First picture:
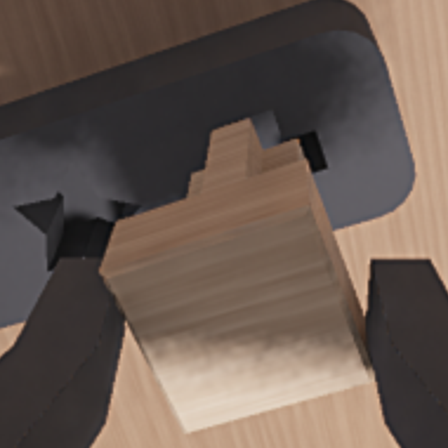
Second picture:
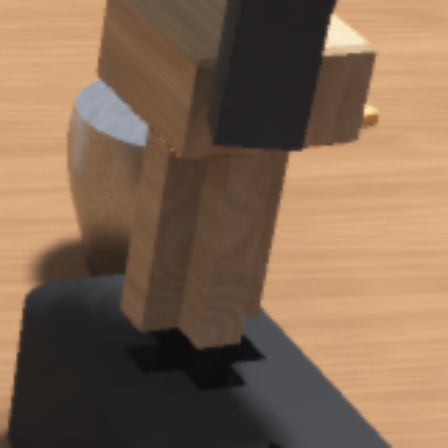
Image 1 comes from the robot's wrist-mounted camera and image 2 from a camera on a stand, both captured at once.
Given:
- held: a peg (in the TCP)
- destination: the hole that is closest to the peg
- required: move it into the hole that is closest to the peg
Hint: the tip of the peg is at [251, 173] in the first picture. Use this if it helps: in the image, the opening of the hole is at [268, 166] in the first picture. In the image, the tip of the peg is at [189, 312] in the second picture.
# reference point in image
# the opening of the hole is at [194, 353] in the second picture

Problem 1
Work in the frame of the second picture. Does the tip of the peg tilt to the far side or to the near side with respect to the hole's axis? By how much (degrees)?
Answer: Far side, 1 deg
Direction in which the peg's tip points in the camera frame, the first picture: [0.03, -0.46, 0.89]
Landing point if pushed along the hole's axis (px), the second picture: [180, 363]
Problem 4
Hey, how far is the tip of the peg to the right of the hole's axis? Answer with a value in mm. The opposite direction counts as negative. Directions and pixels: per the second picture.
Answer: -2.2
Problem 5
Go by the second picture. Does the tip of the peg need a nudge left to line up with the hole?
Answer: No
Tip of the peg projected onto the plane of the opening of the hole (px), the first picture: [251, 153]
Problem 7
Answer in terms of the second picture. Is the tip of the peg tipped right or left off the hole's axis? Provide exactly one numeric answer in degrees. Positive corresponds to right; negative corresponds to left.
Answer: 0
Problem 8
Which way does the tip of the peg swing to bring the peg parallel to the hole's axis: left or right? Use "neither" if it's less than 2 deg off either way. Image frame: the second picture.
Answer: neither
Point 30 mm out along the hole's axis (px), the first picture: [270, 230]
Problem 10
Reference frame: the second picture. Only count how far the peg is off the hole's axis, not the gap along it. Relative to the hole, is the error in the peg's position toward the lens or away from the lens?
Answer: Toward the lens
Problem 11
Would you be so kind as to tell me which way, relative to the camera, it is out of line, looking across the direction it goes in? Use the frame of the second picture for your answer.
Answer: Toward the camera
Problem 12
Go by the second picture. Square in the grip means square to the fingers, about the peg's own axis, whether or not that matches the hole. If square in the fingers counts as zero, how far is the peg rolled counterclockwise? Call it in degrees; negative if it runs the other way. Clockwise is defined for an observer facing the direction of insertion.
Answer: 21
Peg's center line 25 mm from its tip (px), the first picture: [247, 230]
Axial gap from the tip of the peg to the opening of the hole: 10.5 mm
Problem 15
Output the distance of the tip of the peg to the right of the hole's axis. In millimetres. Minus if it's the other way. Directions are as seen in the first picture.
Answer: -3.8
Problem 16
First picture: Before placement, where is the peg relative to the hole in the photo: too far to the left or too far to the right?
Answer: It's too far to the left.
